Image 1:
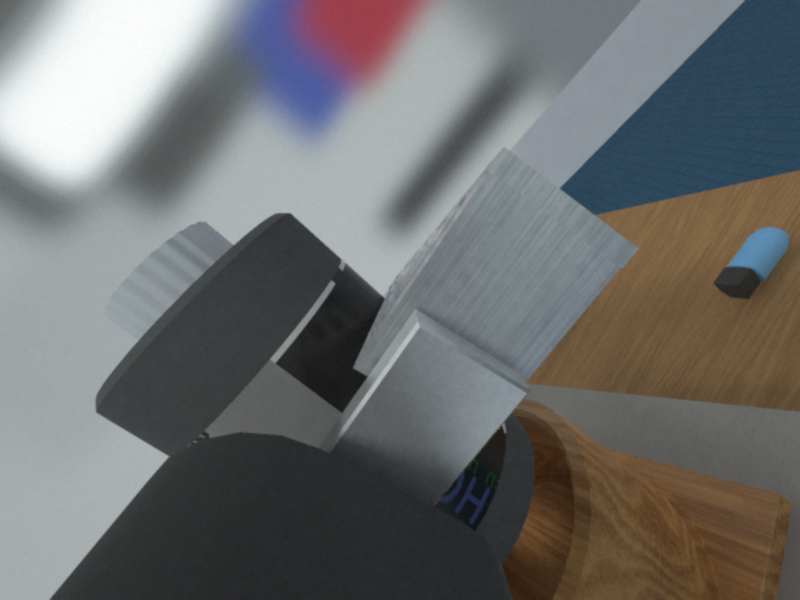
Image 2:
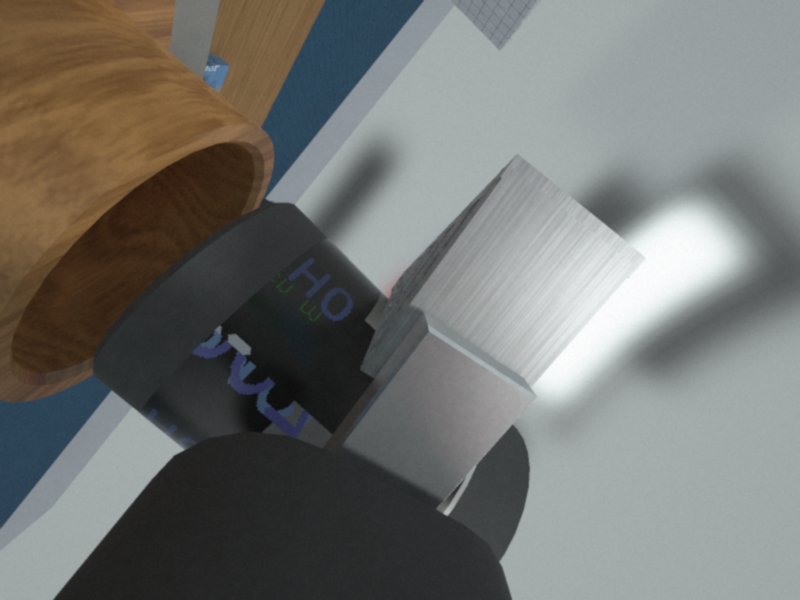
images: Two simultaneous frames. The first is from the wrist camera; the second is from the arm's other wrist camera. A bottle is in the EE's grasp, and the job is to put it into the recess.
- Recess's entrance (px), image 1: (476, 511)
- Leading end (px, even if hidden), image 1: (453, 490)
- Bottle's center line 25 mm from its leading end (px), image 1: (401, 451)
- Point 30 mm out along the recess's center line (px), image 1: (406, 468)
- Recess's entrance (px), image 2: (168, 262)
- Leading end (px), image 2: (205, 282)
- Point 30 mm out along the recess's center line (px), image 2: (263, 330)
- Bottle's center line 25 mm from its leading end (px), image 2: (272, 343)
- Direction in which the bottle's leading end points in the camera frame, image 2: [-0.69, -0.70, -0.16]
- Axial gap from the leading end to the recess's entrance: 9.4 mm
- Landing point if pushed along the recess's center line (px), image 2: (175, 260)
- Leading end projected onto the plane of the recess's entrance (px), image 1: (473, 503)
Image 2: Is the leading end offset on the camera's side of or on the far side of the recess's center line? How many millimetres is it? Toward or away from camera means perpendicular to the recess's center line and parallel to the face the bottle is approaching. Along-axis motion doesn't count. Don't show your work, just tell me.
2.9 mm to the far side
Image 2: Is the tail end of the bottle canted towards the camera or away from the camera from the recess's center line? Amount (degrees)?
1° away
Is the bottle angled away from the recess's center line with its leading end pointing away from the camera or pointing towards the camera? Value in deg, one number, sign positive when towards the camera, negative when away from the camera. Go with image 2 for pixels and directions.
1
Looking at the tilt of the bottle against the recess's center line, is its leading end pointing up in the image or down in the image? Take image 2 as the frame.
Up
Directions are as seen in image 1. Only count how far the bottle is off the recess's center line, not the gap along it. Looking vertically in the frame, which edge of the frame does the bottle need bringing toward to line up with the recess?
The bottom edge
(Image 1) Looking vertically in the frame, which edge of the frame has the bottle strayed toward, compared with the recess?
The top edge
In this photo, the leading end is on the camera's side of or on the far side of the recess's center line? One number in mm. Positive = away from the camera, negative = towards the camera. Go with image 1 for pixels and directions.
2.7
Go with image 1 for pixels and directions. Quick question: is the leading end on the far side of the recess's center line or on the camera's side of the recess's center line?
Far side
